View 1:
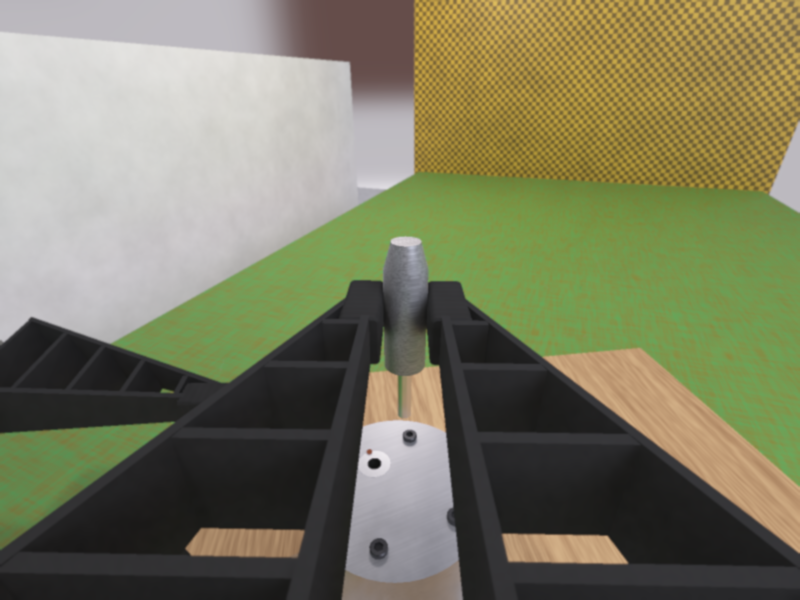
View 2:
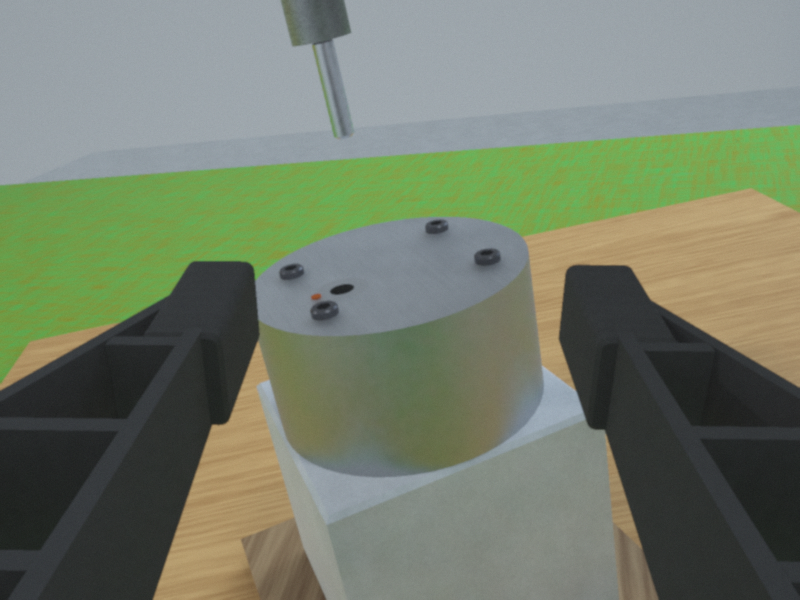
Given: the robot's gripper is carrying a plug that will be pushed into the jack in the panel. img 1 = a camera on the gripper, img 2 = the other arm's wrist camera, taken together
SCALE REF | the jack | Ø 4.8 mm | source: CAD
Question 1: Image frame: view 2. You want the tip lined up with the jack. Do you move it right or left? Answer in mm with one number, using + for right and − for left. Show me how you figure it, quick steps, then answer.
Tip at (344, 137), jack at (342, 289)
Gap along the axis ≈ 26.4 mm
Pushed straight in, it lands at (371, 265)
Its miss has a component of 33.9 px right
Scale that way ≈ 5.1 px/mm
Offset = 33.9 / 5.1 = 6.6 mm
Final answer: -6.6
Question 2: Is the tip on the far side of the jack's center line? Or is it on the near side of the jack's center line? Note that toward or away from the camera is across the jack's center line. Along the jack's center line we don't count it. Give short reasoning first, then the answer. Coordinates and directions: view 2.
View 2: tip at (344, 137), jack at (342, 289)
View 1: tip at (404, 415), jack at (374, 463)
Let g be the gap along the axis, d the offset away from view 2's camera, and s the offset to the right in view 2
s ≈ 6.6 mm
In view 2 it looks 27.8 mm out along the axis: 0.92 g + 0.39 d - 0.01 s = 27.8
In view 1 it looks 9.4 mm across the axis (right is positive): 1.0 d + 0.03 s = 9.4
Solving: g = 26.4 mm, d = 9.2 mm
Final answer: far side
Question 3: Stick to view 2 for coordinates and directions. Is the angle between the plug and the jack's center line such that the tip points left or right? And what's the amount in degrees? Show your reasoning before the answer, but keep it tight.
Tip at (344, 137)
20 mm back along its center line: (318, 27)
If it were straight, that would be at (322, 27)
The difference has a component of 3.0 px left
At about 5.62 px/mm, that's 3.0 / 5.62 = 0.5 mm
Its rear end leans asin(0.5 / 20) = 1° that way, so its tip points right
Final answer: 1 degree right
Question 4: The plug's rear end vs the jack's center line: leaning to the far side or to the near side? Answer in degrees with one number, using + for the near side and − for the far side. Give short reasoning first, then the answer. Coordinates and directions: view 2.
Tip at (344, 137)
20 mm back along its center line: (318, 27)
If it were straight, that would be at (322, 27)
The difference has a component of 0.2 px to the far side
At about 0.49 px/mm, that's 0.2 / 0.49 = 0.4 mm
Its rear end leans asin(0.4 / 20) = 1° that way, so its tip points to the near side
Final answer: -1
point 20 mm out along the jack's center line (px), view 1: (371, 418)
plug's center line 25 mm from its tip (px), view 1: (404, 341)
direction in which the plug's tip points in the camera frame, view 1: [0.00, 0.90, 0.44]
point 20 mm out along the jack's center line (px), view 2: (319, 189)
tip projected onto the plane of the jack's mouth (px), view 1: (405, 477)
